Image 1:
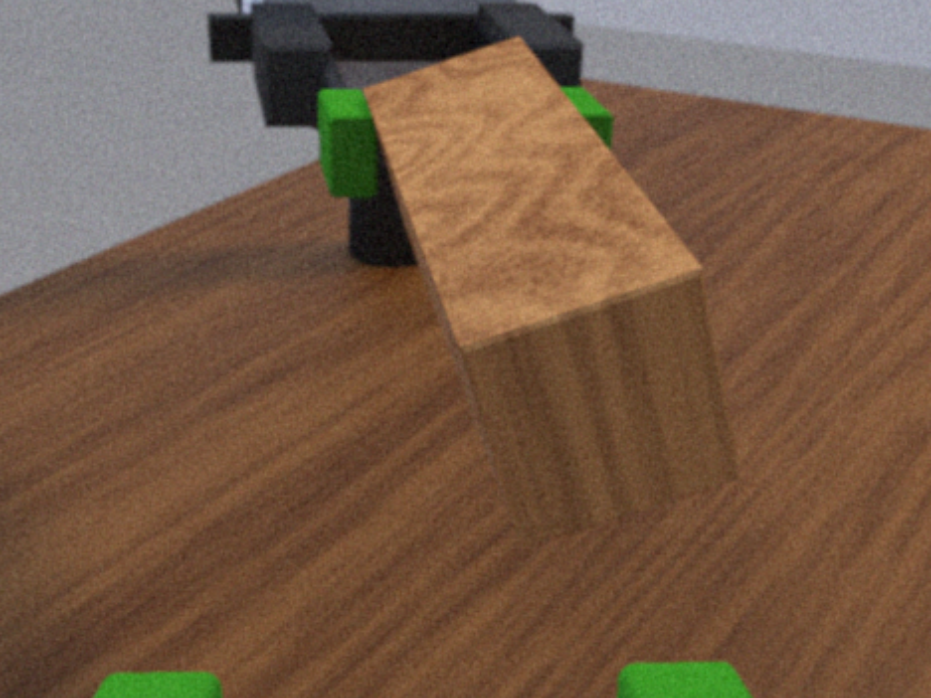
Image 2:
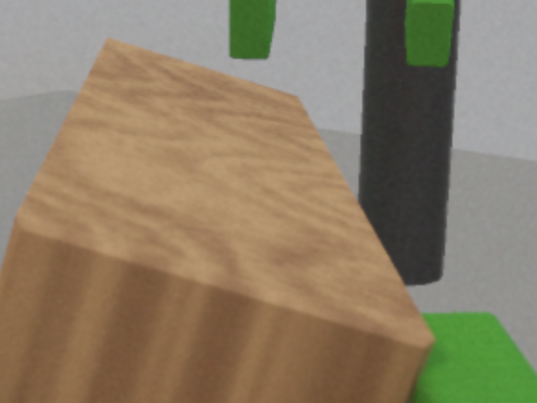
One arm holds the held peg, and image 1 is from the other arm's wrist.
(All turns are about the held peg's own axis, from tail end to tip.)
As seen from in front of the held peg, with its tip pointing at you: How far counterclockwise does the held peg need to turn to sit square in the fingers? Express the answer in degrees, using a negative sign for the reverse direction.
-17.9

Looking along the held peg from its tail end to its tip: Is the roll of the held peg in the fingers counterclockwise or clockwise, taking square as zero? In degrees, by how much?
clockwise, 17.9 degrees

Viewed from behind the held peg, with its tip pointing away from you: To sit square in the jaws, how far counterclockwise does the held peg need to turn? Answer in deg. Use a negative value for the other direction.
+17.9
